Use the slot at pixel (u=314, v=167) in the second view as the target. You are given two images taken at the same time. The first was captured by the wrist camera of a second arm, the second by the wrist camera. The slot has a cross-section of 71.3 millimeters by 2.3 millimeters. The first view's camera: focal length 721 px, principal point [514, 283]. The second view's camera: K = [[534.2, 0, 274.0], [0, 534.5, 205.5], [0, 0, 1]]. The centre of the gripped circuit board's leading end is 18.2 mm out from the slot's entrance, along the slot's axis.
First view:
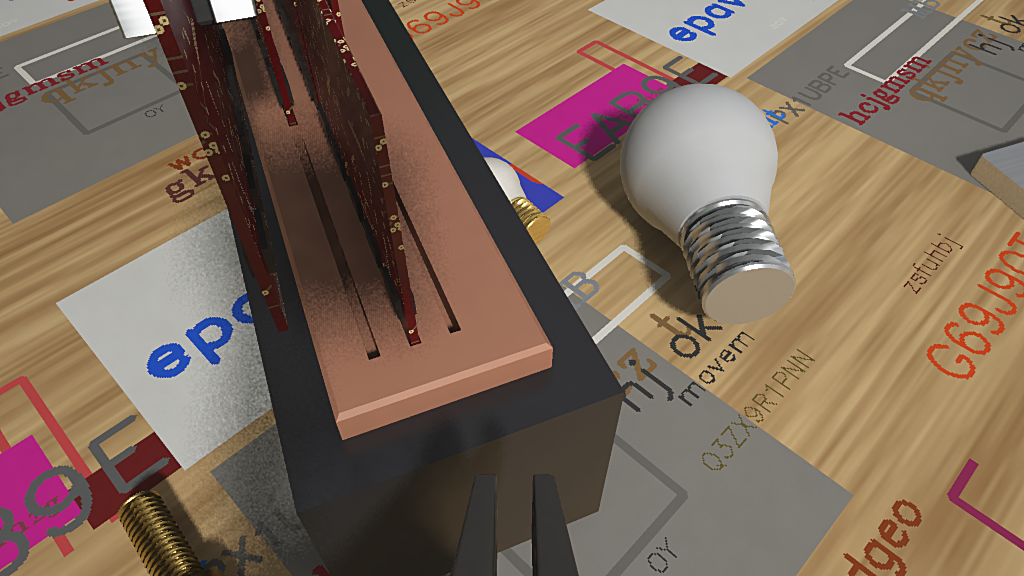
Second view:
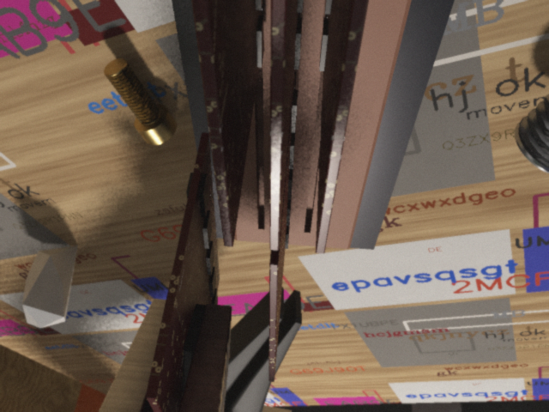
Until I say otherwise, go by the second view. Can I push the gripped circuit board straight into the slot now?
Not yet. Turn the gripped circuit board 2° counterclockwise, as seen from its back end. Shift the gripped circuit board 27 mm right and 5 mm towards the camera. Then guide it straight in.
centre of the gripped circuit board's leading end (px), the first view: [255, 191]
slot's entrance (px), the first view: [401, 212]
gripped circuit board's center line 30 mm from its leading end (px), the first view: [204, 48]
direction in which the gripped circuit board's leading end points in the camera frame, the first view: [0.00, 0.65, 0.76]
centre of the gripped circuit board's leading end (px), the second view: [212, 218]
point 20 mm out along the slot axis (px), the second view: [311, 225]
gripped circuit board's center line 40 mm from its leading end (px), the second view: [187, 361]
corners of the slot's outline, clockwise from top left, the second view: [320, 74], [330, 74], [310, 231], [304, 231]
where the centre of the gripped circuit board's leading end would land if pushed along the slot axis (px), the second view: [221, 167]
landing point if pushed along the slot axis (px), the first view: [279, 256]
